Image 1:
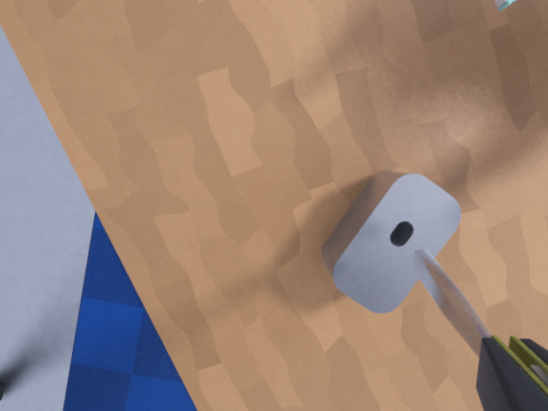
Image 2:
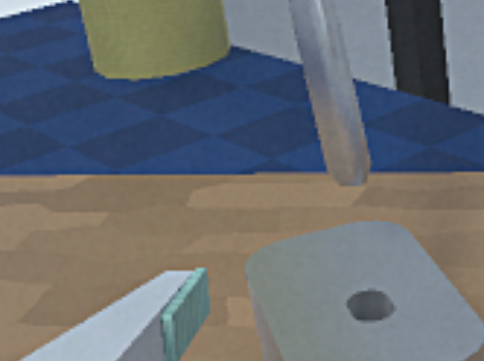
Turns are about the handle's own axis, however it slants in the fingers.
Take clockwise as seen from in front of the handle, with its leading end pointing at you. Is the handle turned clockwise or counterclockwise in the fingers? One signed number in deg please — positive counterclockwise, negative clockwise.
5
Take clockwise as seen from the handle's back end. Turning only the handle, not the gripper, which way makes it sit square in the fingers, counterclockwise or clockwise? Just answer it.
Counterclockwise
